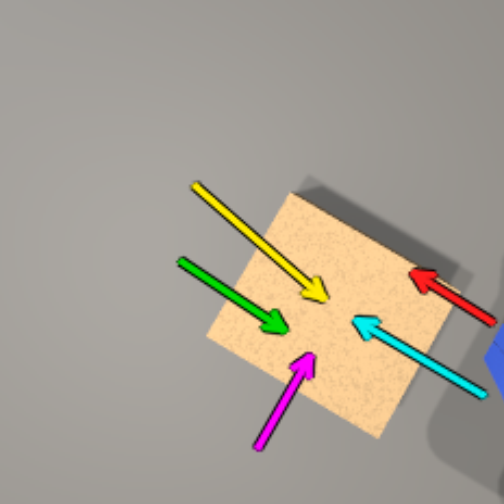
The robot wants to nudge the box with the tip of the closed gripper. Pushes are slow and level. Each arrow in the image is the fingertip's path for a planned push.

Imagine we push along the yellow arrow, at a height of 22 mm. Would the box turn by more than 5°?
No.
